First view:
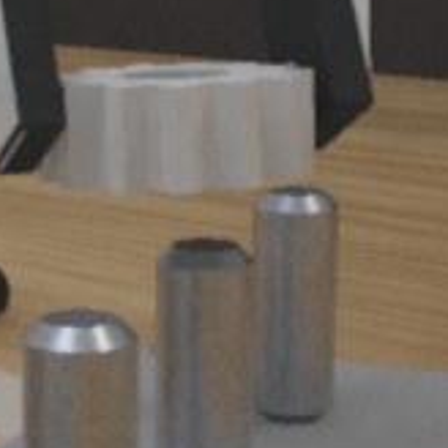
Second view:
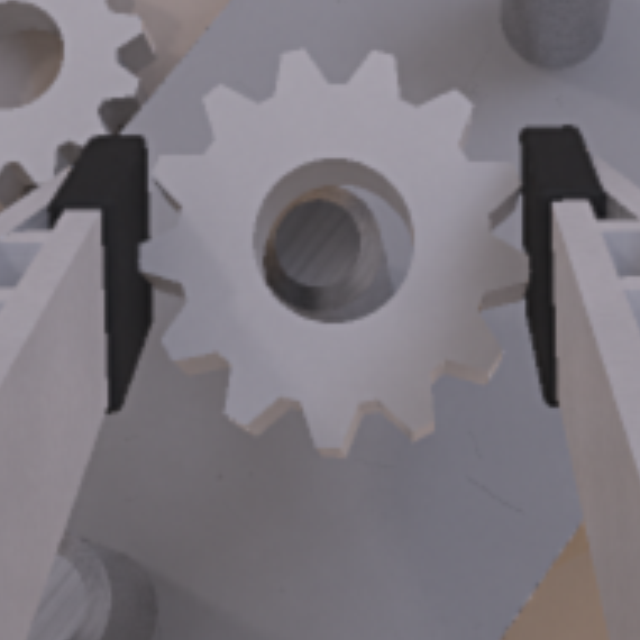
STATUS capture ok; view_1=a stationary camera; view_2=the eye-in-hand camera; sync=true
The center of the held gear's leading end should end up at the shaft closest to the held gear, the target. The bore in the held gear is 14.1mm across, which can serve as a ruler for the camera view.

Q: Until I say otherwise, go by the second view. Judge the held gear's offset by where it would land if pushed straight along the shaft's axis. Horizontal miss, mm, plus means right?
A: 2.5 mm
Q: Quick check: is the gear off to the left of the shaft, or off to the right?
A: It's off to the right.
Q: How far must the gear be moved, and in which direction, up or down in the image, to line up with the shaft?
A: 3.4 mm up
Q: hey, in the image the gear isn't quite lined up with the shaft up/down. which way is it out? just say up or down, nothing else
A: down
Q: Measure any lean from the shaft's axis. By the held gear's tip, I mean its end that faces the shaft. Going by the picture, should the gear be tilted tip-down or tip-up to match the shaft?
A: tip-down
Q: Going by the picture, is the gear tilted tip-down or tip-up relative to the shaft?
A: tip-up
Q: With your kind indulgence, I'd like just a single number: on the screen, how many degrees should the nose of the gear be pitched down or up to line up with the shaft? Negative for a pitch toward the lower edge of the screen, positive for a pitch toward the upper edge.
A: -2°
